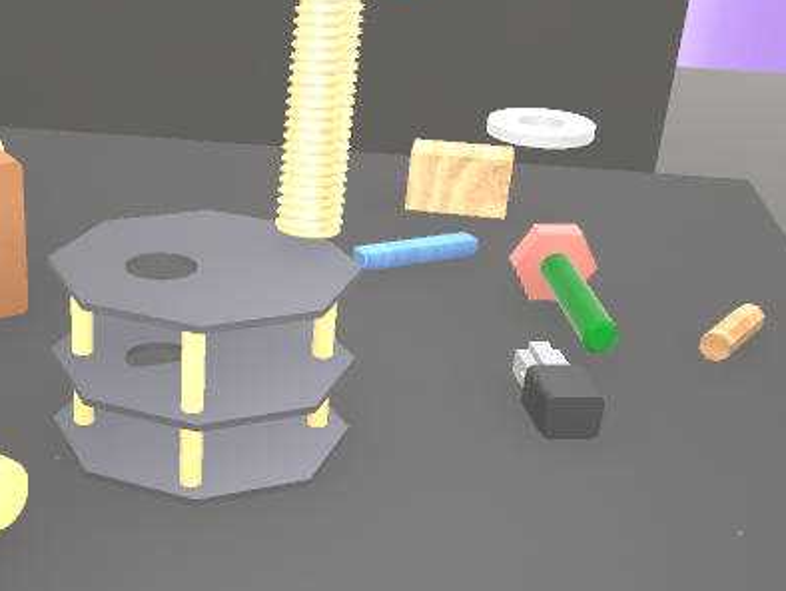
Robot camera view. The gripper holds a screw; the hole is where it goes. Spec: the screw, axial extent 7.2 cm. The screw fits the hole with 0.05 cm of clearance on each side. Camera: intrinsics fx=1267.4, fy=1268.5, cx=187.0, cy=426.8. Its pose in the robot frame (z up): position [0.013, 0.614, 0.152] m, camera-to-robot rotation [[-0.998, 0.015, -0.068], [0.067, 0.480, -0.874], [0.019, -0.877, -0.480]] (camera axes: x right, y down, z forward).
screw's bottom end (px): [308, 229]
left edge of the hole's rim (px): [124, 264]
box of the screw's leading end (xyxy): [278, 221, 338, 238]
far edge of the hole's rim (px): [163, 252]
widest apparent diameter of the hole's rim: 74 px
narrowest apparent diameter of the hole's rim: 27 px
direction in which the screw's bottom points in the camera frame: [-0.05, 0.91, 0.42]
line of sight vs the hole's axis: 69°
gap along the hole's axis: 4.1 mm
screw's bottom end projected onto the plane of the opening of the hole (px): [306, 245]

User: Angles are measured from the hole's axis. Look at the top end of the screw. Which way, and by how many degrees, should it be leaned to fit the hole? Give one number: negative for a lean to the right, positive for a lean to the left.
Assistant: +2°

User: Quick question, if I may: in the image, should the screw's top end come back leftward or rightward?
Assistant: It should come back 2° leftward.

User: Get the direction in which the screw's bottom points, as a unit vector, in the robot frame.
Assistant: [0.04, 0.06, -1.00]

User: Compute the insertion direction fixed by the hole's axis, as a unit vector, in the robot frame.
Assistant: [0.00, 0.00, -1.00]

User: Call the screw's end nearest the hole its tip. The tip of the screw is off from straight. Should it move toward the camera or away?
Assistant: away

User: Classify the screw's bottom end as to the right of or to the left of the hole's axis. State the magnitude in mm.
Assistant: 34.1 mm right

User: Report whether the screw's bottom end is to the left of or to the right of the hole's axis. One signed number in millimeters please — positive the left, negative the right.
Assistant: -34.1

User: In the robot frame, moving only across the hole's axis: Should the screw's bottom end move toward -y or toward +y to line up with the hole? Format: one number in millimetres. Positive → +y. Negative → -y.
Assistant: +12.6

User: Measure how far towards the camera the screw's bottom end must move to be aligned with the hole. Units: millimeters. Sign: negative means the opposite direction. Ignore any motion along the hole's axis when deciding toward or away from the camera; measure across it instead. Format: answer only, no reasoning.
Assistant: +16.6

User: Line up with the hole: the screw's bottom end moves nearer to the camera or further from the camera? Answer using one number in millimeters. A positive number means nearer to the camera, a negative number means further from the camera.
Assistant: +16.6
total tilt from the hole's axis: 4°
